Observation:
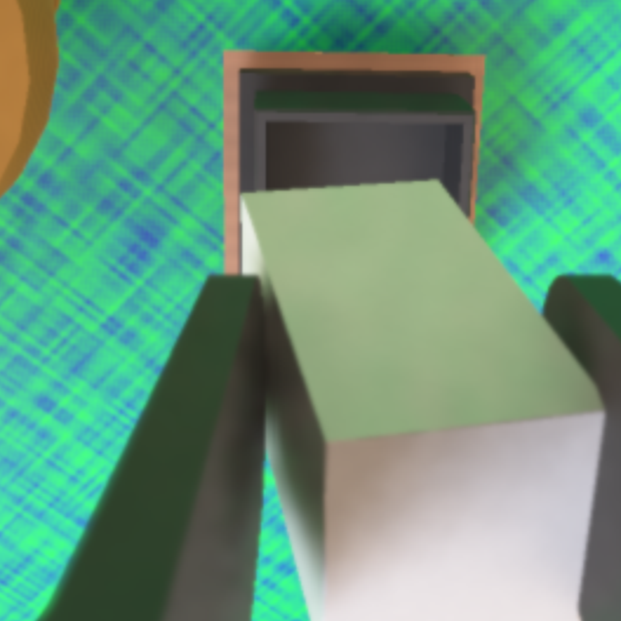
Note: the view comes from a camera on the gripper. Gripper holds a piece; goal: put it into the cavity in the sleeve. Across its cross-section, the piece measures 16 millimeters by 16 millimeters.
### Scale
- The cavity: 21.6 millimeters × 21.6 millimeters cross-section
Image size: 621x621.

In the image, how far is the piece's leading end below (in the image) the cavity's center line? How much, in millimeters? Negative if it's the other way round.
-3.7
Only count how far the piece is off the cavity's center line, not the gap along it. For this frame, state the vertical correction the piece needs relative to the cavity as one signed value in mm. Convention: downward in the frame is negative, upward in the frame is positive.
-3.7 mm
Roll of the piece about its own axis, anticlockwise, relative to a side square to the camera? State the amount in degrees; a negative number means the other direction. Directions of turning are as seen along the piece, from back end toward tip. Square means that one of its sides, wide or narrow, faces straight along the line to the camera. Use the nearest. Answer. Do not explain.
-23.1
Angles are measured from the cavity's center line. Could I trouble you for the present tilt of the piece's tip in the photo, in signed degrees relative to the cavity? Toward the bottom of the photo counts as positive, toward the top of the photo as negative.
-9.7°
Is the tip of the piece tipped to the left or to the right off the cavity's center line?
left
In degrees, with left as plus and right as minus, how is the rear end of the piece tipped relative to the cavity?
-9.1°
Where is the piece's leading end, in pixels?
[338, 275]
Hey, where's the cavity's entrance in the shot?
[362, 218]
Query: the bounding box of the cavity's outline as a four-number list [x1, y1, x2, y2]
[265, 121, 464, 309]
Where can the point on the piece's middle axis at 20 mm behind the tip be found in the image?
[403, 413]
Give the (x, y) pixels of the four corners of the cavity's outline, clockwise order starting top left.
[266, 121], [464, 123], [452, 309], [265, 308]
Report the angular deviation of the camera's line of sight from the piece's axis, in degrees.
30.5
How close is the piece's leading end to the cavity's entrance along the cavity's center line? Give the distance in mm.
31.4 mm
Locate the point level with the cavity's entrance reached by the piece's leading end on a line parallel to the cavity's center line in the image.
[322, 186]
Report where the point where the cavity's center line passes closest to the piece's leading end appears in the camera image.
[392, 316]
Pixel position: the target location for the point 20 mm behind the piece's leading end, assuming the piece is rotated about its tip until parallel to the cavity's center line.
[356, 370]
